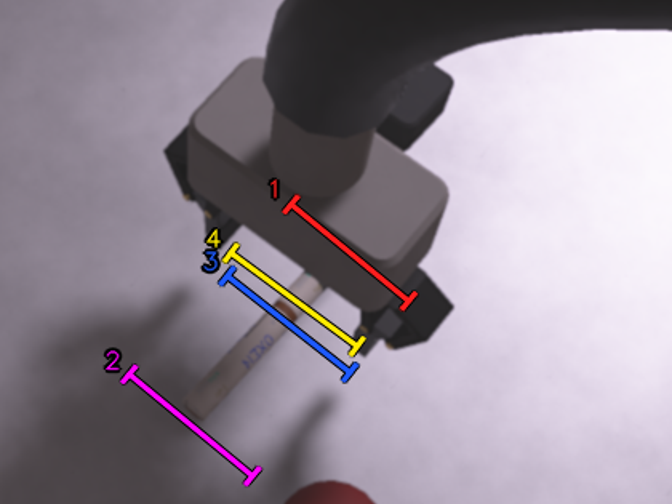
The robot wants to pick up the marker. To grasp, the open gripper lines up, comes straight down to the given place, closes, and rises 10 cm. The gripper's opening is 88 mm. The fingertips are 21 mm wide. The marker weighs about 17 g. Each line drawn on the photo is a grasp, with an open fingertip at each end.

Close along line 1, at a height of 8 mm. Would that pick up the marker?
Yes.
